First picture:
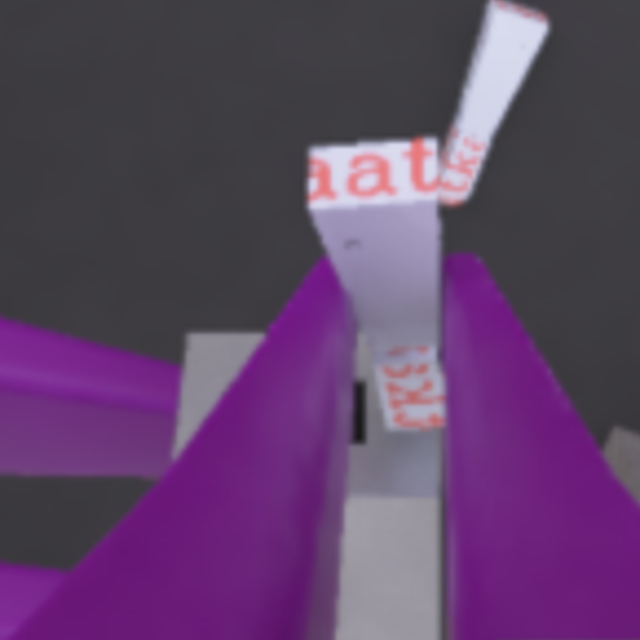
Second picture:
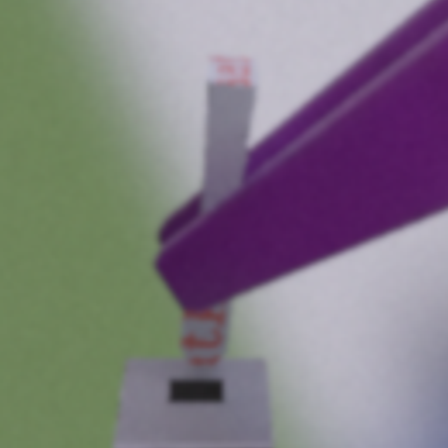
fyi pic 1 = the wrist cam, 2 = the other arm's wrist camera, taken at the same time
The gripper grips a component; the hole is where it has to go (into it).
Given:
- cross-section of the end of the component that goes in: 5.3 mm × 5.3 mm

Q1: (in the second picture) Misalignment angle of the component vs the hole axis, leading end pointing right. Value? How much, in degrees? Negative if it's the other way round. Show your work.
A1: Leading end at x=201, y=359
30 mm back along its center line: x=229, y=105
If it were straight, that would be at x=201, y=95
The difference has a component of 27.7 px right
At about 9.29 px/mm, that's 27.7 / 9.29 = 3.0 mm
Its back end leans asin(3.0 / 30) = 6° that way, so its leading end points left
=> -6

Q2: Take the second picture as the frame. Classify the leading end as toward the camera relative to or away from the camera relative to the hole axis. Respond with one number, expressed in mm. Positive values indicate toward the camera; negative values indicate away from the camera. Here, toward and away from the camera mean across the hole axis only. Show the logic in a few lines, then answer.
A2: The second picture: leading end at x=201, y=359, hole at x=196, y=391
The first picture: leading end at x=421, y=413, hole at x=331, y=412
Let g be the gap along the axis, d the offset away from the second picture's camera, and s the offset to the right in the second picture
s ≈ 0.5 mm
In the second picture it looks 3.4 mm out along the axis: 0.92 g + 0.39 d = 3.4
In the first picture it looks 7.7 mm across the axis (right is positive): 1.0 d - 0.06 s = 7.7
Solving: g = 0.4 mm, d = 7.7 mm
=> -7.7

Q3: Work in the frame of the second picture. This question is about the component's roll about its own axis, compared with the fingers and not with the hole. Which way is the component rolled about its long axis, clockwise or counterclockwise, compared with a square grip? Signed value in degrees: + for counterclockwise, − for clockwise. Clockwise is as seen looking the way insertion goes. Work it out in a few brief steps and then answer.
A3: Across its leading end, its midline runs from x=189, y=358 to x=213, y=360
Square in the fingers, that would run from x=189, y=358 to x=213, y=360
So it's rolled about 0°
=> 0

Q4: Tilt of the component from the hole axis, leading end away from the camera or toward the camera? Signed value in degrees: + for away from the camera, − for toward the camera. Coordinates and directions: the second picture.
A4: 6
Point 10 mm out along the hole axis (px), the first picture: x=328, y=336
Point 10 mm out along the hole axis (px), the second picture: x=196, y=301
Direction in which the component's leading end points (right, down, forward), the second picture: [-0.10, 0.96, 0.25]
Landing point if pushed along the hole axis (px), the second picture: x=201, y=362
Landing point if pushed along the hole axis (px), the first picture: x=421, y=416

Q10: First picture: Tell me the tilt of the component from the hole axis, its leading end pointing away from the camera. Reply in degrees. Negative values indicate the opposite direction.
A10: 6

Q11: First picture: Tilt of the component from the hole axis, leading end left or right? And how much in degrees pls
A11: Right, 6°

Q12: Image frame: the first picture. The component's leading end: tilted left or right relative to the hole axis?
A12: Right

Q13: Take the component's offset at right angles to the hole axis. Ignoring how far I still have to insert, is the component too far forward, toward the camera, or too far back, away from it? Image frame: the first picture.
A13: It's too far forward.
